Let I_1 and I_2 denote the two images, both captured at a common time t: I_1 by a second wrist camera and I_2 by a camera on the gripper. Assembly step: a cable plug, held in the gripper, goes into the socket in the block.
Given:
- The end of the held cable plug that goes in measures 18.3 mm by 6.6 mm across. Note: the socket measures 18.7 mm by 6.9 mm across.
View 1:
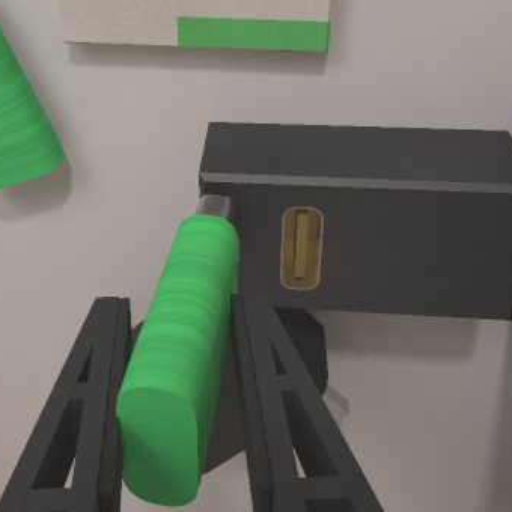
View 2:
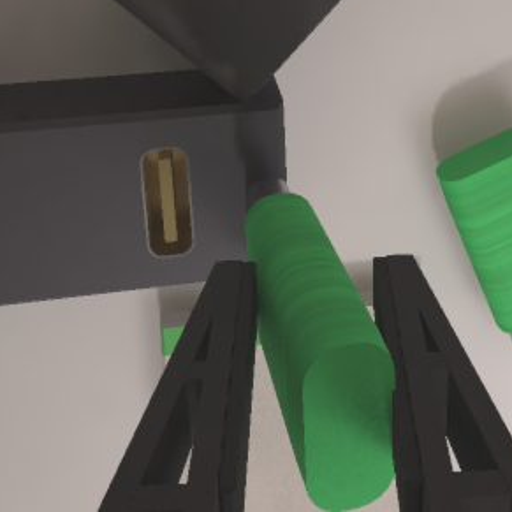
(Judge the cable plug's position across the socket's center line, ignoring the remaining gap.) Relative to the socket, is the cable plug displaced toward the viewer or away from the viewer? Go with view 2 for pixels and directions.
Away from the viewer

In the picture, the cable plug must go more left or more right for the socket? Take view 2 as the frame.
More left

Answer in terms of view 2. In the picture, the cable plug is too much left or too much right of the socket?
Too much right

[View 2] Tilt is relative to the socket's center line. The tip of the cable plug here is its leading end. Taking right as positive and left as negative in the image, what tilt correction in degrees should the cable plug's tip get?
4.7°
